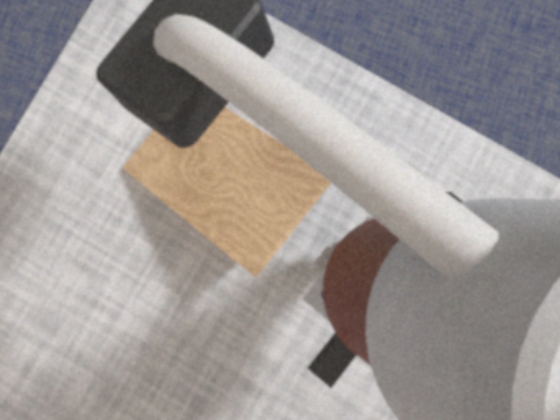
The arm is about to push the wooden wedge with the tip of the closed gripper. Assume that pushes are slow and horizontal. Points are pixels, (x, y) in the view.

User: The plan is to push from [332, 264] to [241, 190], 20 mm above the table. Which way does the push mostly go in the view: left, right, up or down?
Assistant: left

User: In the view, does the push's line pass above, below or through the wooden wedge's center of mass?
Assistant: Through it

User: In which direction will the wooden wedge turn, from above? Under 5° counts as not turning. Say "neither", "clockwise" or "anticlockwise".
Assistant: neither
